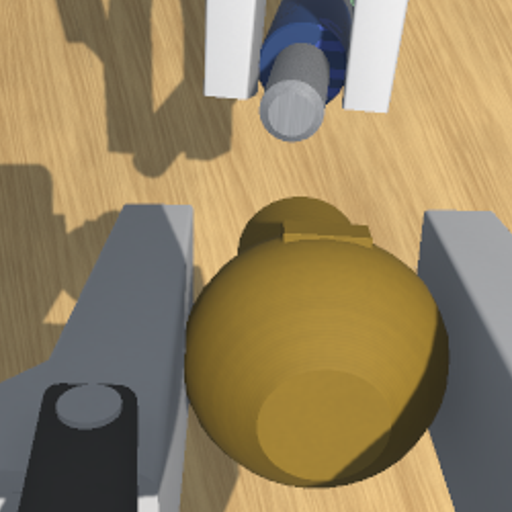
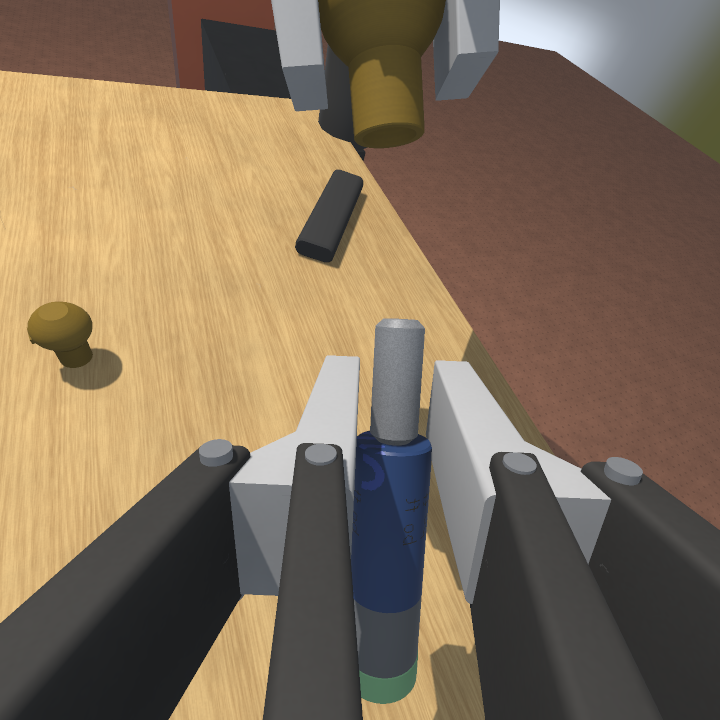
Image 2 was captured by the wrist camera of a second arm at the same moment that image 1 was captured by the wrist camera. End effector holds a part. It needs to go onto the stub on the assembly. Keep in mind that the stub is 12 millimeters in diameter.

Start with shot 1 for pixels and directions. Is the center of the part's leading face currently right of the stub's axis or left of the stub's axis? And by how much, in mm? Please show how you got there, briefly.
Leading end at (298, 251), stub at (290, 114)
Gap along the axis ≈ 42.7 mm
Pushed straight on, it lands at (314, 141)
Its miss has a component of 28.7 px right
Scale that way ≈ 5.49 px/mm
Offset = 28.7 / 5.49 = 5.2 mm
Answer: Right, 5.2 mm

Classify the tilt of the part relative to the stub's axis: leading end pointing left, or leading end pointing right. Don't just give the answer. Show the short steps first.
Leading end at (298, 251)
30 mm back along its center line: (316, 374)
If it were straight, that would be at (277, 385)
The difference has a component of 35.3 px right
At about 9.51 px/mm, that's 35.3 / 9.51 = 3.7 mm
Its back end leans asin(3.7 / 30) = 7° that way, so its leading end points left
Answer: Left

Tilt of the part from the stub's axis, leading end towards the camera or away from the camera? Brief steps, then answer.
Leading end at (298, 251)
30 mm back along its center line: (316, 374)
If it were straight, that would be at (277, 385)
The difference has a component of 16.8 px towards the camera
At about 7.66 px/mm, that's 16.8 / 7.66 = 2.2 mm
Its back end leans asin(2.2 / 30) = 4° that way, so its leading end points away from the camera
Answer: Away

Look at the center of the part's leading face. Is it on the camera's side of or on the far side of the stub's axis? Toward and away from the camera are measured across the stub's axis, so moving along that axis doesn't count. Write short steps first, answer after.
Shot 1: leading end at (298, 251), stub at (290, 114)
Shot 2: leading end at (389, 137), stub at (400, 319)
Let g be the gap along the axis, d the offset away from shot 1's camera, and s the offset to the right in shot 1
s ≈ 5.2 mm
In shot 1 it looks 18.1 mm out along the axis: 0.34 g + 0.94 d - 0.05 s = 18.1
In shot 2 it looks 42.8 mm out along the axis: 1.0 g + 0.03 d = 42.8
Solving: g = 42.7 mm, d = 4.1 mm
Answer: Far side

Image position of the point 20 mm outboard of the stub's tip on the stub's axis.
(280, 155)

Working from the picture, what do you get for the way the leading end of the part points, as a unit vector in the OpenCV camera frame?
[0.01, -0.39, 0.92]

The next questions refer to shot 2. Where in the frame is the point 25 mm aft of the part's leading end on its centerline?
(381, 17)

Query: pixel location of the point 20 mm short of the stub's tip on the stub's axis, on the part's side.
(405, 233)

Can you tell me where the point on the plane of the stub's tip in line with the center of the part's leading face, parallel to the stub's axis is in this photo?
(379, 317)

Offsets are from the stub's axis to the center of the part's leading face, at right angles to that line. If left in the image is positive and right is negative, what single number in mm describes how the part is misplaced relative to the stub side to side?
+5.1 mm

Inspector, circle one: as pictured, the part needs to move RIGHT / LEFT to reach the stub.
Right
